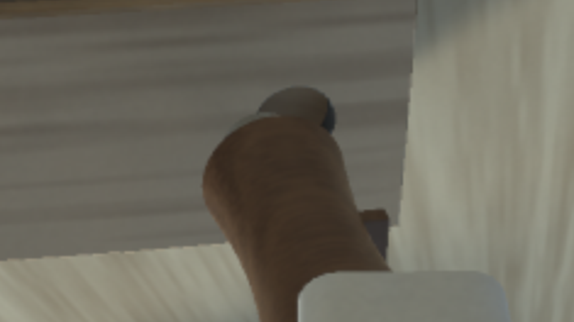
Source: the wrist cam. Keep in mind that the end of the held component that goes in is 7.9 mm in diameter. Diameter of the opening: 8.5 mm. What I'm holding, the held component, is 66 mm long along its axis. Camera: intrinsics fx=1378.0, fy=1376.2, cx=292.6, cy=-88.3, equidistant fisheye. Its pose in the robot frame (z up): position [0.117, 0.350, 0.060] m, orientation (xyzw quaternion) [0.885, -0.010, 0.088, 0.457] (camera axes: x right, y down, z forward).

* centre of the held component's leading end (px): [259, 146]
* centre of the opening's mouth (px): [294, 123]
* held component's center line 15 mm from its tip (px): [296, 229]
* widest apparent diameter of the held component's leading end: 81 px
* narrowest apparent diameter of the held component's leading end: 68 px
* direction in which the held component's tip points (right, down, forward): [-0.23, -0.34, 0.91]
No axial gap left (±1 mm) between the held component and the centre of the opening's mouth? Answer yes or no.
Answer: no
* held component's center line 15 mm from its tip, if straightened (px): [293, 234]
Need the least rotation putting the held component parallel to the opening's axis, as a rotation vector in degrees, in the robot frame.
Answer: [2, -1, 0]
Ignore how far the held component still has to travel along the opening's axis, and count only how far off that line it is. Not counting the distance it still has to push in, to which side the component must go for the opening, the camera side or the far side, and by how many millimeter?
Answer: To the far side, 5 mm.
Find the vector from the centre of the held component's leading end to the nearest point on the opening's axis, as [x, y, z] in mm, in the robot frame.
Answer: [5.3, -3.0, 1.6]
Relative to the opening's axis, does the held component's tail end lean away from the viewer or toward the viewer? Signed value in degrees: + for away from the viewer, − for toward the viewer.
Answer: -1
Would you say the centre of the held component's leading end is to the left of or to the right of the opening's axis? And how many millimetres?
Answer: left, 4 mm
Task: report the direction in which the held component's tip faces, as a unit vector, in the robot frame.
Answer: [-0.06, -0.55, -0.83]
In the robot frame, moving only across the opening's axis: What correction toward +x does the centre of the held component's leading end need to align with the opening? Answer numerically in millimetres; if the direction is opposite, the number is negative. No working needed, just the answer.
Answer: 5
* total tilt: 2°
